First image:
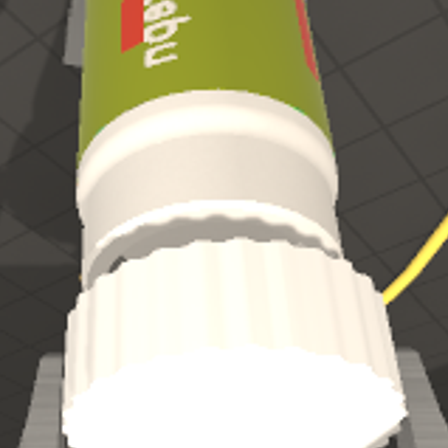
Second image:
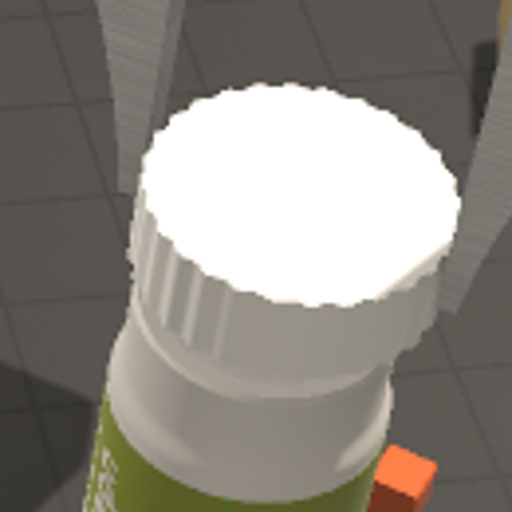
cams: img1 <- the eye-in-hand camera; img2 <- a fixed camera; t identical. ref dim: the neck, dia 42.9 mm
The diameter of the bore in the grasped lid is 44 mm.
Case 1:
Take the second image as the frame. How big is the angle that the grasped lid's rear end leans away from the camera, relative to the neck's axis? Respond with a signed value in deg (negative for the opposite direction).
0
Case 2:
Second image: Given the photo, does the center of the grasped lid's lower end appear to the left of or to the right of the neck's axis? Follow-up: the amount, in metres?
right, 0.0014 m
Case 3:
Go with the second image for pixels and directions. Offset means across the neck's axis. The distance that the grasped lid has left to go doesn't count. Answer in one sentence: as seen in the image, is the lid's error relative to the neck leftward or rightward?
Its error is rightward.
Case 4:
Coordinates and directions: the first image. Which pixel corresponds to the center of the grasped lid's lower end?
(224, 333)
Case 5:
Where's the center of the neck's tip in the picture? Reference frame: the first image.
(212, 287)
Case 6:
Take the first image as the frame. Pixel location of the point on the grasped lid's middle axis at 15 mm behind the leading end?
(230, 421)
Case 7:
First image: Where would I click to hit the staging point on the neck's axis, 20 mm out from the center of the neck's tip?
(219, 398)
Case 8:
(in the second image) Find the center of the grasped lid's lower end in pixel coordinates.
(284, 266)
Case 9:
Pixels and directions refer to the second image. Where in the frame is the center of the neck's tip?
(267, 303)
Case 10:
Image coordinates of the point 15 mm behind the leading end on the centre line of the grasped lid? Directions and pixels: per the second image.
(299, 198)
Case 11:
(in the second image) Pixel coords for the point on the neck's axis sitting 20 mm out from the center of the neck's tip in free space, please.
(286, 214)
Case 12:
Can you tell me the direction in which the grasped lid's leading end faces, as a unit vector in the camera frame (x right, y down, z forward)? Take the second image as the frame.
[-0.02, 0.70, 0.72]
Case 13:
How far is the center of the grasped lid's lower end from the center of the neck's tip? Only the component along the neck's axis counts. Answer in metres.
0.0089 m
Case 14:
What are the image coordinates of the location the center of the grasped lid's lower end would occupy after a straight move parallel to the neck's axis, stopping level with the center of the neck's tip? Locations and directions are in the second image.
(276, 305)
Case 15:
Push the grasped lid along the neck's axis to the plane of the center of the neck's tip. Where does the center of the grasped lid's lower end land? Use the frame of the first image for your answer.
(220, 286)
